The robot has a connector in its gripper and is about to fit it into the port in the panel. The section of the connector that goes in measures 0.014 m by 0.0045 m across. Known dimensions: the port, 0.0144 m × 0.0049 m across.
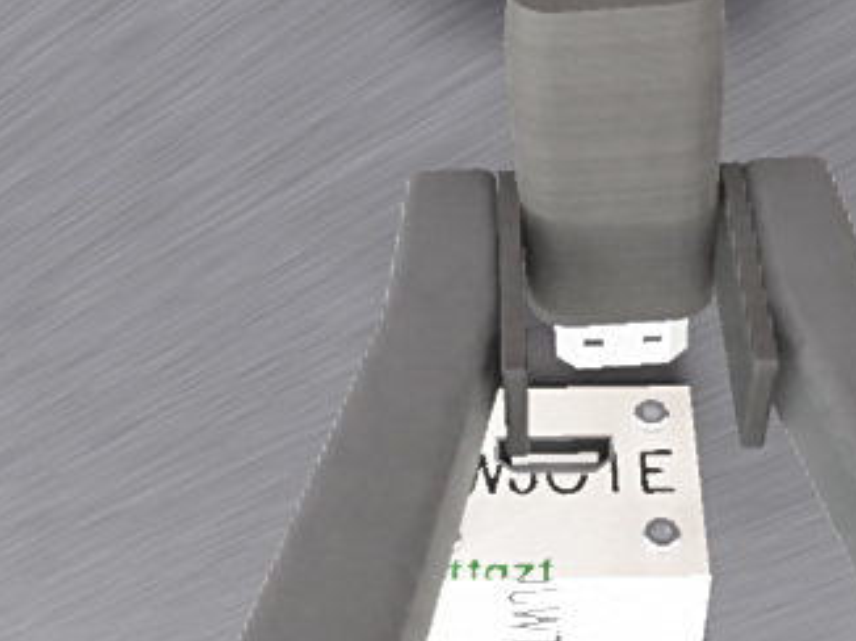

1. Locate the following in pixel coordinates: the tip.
[621, 349]
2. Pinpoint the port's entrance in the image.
[554, 454]
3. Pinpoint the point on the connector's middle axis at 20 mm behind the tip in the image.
[618, 222]
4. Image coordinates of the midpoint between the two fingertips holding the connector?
[616, 209]
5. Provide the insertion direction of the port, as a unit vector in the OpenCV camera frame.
[0.02, 0.70, 0.71]
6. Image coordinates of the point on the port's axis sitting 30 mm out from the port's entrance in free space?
[552, 298]
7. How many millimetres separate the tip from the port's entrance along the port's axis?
32.4 mm
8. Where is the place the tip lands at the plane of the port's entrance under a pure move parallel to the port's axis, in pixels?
[614, 518]
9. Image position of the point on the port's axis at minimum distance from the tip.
[552, 284]
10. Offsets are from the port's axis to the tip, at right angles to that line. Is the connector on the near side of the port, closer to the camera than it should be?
Yes
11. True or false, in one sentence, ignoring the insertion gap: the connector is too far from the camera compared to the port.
False, it is not too far from the camera.
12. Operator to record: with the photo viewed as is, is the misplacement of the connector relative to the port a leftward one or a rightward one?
Rightward
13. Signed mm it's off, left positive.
-7.8 mm
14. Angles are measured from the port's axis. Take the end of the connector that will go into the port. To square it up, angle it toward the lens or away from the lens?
Toward the lens
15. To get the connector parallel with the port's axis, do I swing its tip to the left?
yes
